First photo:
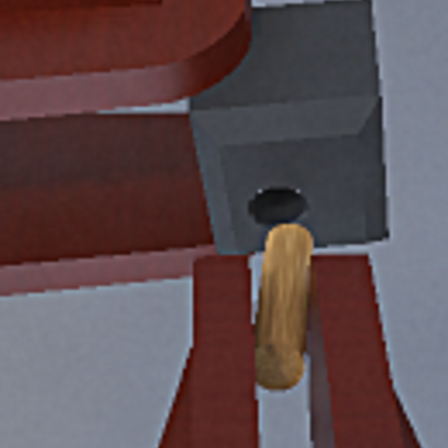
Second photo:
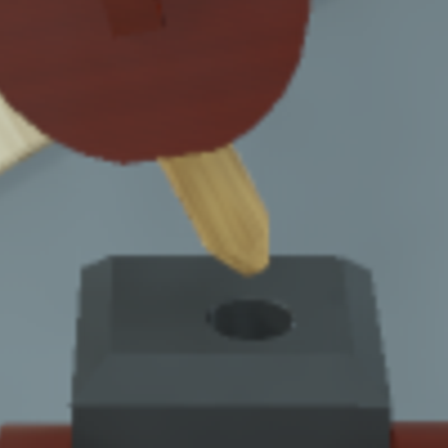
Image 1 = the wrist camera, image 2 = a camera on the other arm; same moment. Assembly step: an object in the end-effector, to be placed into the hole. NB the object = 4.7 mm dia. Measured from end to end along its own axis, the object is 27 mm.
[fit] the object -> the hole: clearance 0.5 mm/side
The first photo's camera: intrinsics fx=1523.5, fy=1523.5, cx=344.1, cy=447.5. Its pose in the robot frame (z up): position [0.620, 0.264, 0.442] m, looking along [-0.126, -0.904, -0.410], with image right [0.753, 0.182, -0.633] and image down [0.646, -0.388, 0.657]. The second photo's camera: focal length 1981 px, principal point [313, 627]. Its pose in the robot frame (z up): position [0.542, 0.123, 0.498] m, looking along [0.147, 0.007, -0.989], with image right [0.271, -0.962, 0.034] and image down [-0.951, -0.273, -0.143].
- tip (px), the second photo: [254, 264]
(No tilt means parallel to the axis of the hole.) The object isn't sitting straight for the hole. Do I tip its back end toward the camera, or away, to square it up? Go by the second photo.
Away
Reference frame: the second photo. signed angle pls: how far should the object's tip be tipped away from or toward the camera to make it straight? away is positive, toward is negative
-4°
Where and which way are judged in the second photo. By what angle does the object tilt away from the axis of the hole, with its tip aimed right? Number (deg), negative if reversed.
26
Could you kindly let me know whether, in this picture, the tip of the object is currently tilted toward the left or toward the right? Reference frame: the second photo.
The tip is tilted toward the right.
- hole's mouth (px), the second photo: [251, 317]
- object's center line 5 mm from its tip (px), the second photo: [222, 204]
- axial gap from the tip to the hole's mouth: 3.4 mm
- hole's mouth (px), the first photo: [277, 208]
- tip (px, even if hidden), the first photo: [291, 233]
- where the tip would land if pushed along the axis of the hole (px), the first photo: [289, 208]
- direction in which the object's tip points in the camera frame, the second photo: [0.40, 0.67, 0.63]
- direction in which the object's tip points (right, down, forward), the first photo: [0.02, -0.53, 0.85]
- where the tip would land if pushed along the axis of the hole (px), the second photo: [253, 308]
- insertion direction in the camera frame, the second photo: [-0.04, 0.78, 0.63]
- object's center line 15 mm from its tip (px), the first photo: [283, 301]
